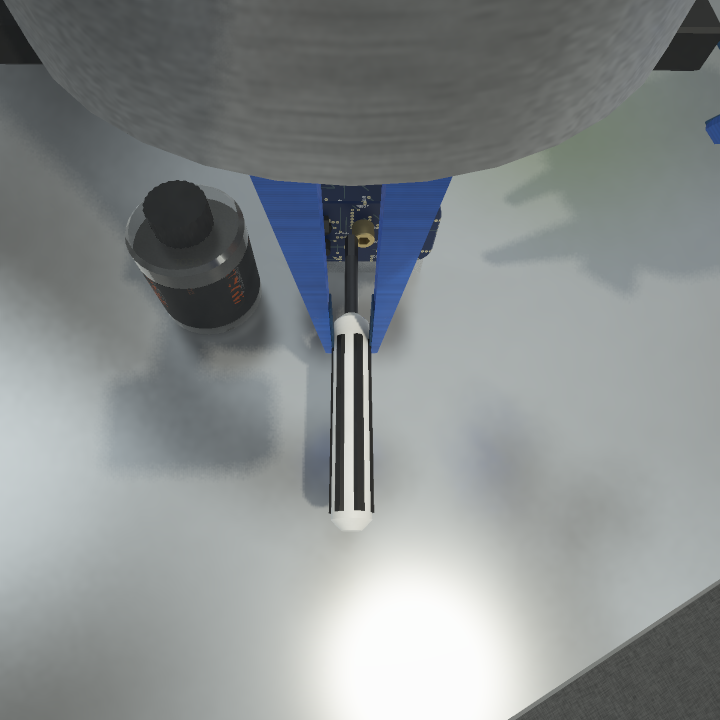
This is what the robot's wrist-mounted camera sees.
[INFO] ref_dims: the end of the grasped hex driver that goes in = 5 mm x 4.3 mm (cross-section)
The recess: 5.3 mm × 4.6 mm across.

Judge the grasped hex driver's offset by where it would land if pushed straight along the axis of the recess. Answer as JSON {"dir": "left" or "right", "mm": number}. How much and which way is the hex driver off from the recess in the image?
{"dir": "left", "mm": 4.7}
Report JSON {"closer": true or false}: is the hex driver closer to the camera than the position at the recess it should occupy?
{"closer": true}
